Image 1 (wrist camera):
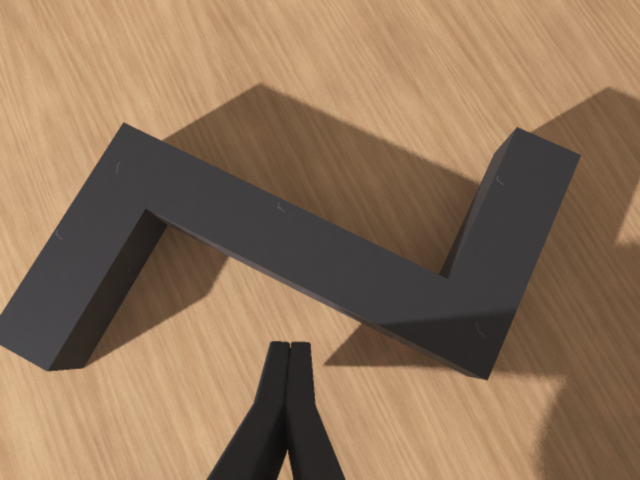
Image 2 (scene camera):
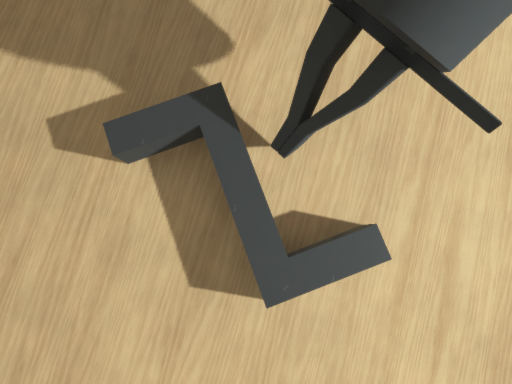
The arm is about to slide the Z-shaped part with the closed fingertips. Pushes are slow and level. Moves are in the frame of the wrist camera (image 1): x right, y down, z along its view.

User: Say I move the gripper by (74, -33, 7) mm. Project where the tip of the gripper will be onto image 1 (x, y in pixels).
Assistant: (535, 254)

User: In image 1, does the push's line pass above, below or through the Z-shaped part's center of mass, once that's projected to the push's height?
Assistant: Below it

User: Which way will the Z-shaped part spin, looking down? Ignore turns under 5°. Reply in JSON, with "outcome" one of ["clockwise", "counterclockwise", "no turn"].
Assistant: {"outcome": "counterclockwise"}
